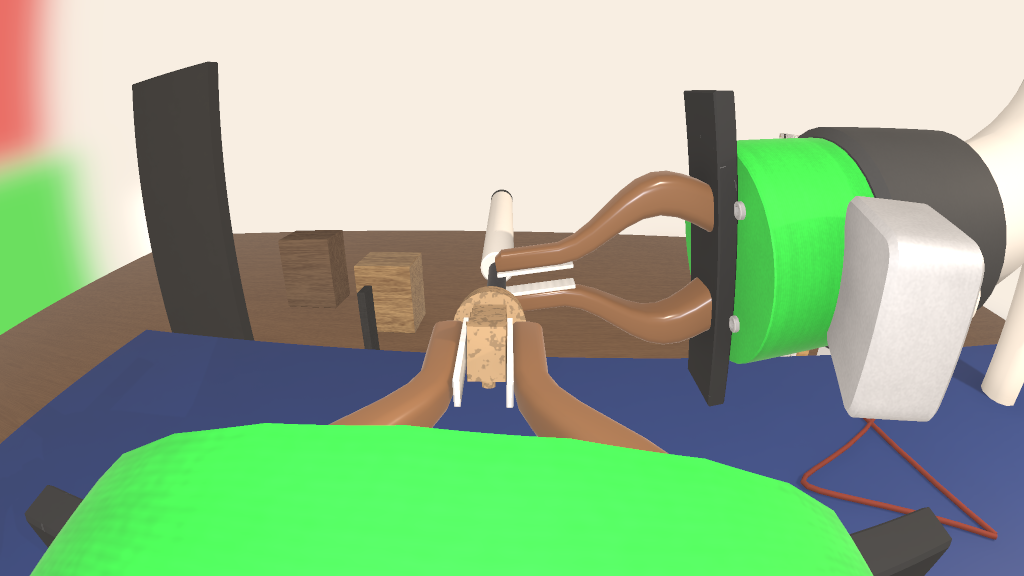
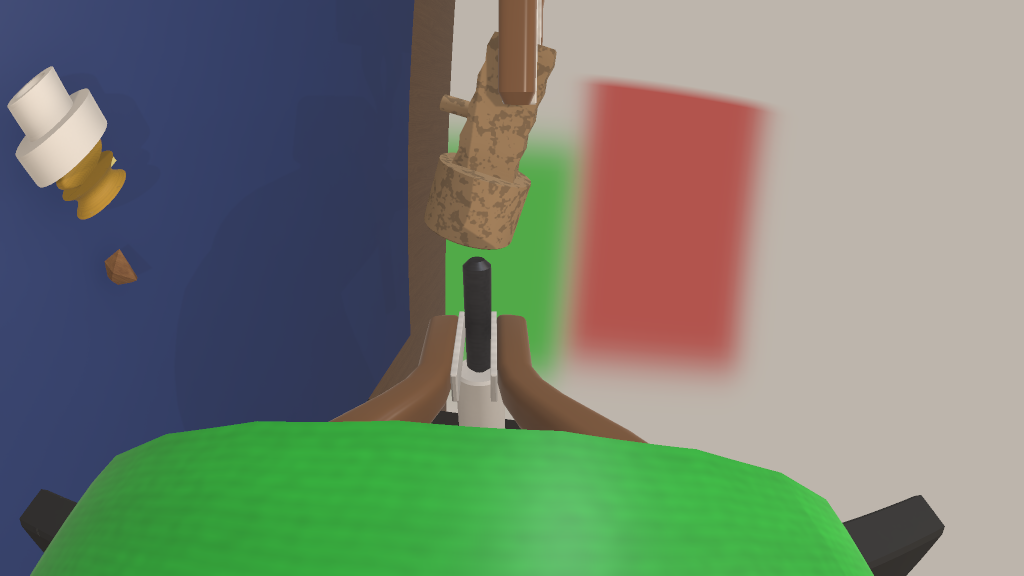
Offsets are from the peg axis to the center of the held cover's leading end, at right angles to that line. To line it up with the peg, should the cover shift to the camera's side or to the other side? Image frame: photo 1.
the camera's side
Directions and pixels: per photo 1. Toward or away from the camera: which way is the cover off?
Away from the camera
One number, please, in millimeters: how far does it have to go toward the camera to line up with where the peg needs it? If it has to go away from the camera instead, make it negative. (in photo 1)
+1.8 mm
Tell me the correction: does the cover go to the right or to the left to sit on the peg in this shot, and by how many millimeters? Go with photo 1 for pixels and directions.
To the right, 0.9 millimeters
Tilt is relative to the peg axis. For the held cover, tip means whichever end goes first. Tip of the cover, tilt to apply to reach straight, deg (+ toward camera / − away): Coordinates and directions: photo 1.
17°
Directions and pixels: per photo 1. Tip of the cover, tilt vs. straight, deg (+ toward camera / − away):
-17°
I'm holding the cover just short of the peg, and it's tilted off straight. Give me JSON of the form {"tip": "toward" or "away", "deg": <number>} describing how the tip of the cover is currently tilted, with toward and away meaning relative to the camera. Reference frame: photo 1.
{"tip": "away", "deg": 17}
